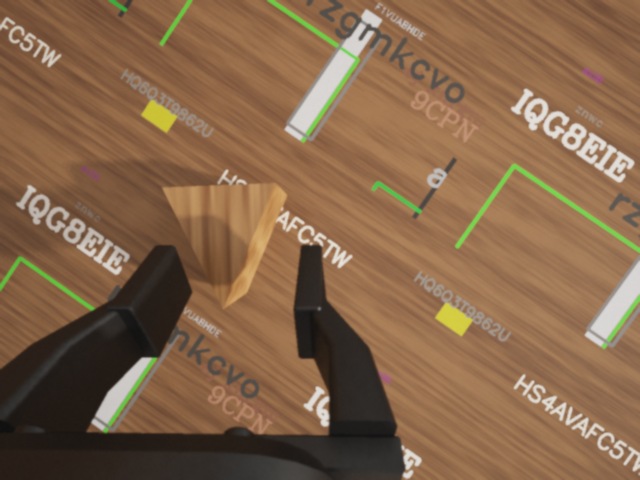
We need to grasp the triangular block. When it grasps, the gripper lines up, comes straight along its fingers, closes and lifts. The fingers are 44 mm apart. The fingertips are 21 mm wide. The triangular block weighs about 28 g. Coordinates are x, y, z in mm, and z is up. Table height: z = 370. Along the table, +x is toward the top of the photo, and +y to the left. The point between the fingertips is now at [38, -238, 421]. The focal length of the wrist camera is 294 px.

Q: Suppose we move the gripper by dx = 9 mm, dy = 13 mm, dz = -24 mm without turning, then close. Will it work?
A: Yes
